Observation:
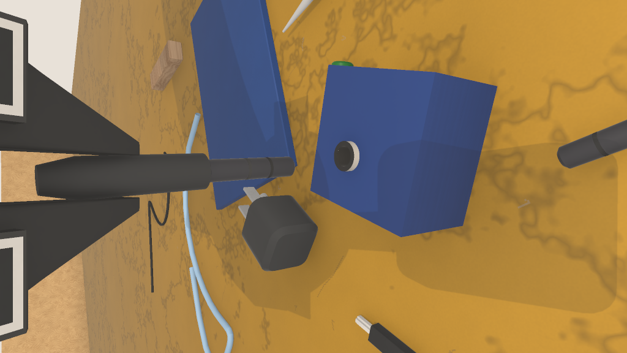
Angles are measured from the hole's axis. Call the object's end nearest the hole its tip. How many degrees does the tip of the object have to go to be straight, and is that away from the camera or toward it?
4.2°, toward the camera
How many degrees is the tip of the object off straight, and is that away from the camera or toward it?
4.2°, away from the camera
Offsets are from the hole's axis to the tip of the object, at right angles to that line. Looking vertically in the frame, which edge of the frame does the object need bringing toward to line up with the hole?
The top edge
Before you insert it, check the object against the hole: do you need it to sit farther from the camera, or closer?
Closer
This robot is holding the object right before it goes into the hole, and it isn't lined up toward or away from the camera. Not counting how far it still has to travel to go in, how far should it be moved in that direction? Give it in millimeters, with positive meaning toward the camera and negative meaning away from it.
+6 mm
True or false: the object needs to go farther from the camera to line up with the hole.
False
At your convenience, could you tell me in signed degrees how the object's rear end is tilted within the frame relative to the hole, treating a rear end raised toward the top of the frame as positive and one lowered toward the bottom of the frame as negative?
-1.9°
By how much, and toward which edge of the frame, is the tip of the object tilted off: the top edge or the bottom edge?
1.9° toward the top edge
